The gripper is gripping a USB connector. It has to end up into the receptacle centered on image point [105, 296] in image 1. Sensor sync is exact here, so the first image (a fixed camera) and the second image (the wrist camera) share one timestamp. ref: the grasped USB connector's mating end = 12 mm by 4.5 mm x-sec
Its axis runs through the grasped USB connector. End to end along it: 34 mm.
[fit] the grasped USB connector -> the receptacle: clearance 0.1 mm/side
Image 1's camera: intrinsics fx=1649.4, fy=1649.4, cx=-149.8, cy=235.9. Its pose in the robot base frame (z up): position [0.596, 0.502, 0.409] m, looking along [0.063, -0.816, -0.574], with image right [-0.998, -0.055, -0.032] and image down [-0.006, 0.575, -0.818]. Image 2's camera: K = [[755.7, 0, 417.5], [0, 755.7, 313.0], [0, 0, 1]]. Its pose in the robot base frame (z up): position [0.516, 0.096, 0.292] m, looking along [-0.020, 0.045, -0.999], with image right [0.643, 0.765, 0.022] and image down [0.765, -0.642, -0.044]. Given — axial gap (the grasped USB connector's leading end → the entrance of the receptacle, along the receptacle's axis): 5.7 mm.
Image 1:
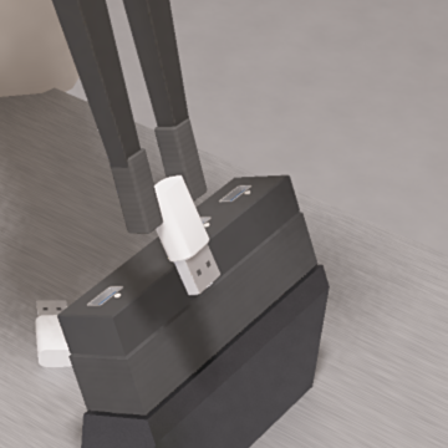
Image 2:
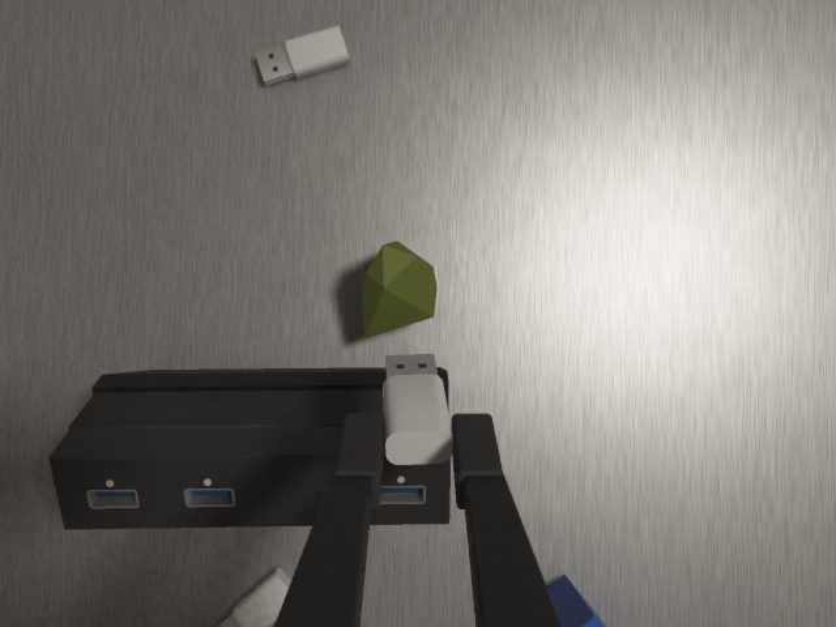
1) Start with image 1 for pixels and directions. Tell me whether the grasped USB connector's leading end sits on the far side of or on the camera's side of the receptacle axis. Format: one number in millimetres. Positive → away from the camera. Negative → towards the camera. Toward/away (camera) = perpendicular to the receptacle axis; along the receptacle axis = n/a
-31.2

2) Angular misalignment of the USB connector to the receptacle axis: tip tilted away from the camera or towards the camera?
Towards

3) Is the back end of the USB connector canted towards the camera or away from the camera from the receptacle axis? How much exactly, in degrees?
Away, 2 degrees

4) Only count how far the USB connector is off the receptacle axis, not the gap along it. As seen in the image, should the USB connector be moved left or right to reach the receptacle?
Left

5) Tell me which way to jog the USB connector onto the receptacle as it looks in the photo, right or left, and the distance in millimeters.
Left, 30.5 millimeters
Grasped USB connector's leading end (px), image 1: (205, 285)
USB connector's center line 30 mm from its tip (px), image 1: (166, 198)
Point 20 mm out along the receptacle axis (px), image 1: (86, 240)
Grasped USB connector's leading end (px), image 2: (409, 361)
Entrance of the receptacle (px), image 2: (401, 495)
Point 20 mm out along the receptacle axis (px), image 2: (401, 543)
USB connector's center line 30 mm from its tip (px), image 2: (418, 436)
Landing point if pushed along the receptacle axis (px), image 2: (409, 351)
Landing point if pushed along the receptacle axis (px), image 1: (210, 301)

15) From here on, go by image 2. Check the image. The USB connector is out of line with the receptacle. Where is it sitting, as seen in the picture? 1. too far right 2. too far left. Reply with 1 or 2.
1

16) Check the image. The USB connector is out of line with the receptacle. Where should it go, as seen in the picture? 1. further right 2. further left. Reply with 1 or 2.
2
